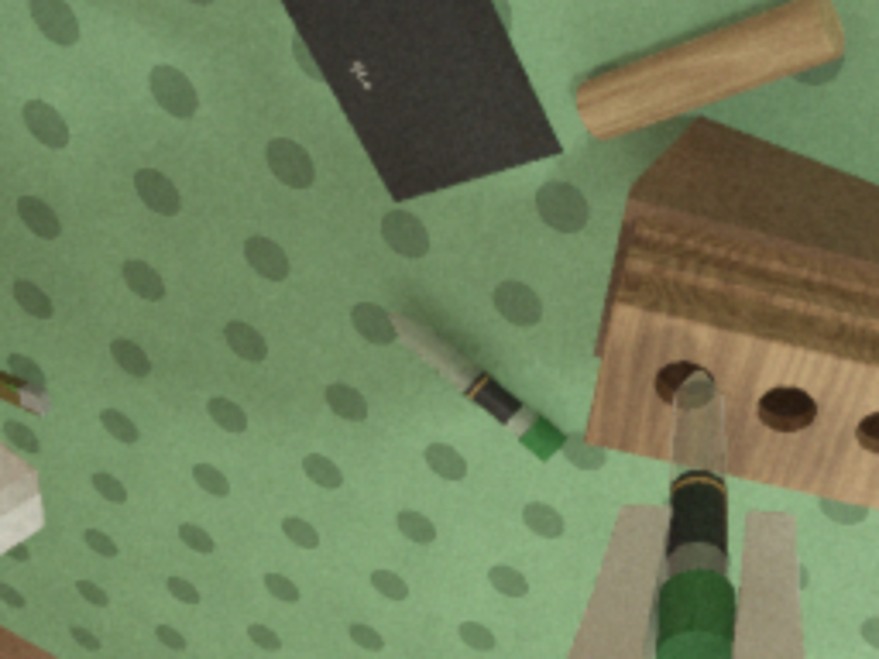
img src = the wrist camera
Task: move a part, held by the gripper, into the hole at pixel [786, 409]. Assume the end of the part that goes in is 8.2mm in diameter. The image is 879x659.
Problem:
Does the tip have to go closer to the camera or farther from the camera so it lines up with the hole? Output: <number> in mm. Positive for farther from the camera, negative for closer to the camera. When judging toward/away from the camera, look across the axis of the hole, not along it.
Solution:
15.9
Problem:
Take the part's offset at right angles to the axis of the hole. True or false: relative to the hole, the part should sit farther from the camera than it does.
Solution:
True
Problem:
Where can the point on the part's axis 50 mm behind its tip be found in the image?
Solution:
[697, 598]
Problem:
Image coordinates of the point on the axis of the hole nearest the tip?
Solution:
[784, 454]
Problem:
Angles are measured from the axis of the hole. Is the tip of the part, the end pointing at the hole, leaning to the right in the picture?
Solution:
No
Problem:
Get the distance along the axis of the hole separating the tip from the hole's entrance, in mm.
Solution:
12.5 mm
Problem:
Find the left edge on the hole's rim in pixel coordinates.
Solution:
[756, 406]
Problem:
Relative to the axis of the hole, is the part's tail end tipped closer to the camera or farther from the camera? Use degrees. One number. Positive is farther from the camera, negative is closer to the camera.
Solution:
-3
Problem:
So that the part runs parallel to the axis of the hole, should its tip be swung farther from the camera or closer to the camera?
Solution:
Closer
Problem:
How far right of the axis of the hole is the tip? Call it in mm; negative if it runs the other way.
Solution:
-15.9
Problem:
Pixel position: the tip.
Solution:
[699, 375]
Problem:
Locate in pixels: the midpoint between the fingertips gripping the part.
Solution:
[709, 530]
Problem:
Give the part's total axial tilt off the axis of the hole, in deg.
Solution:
6°
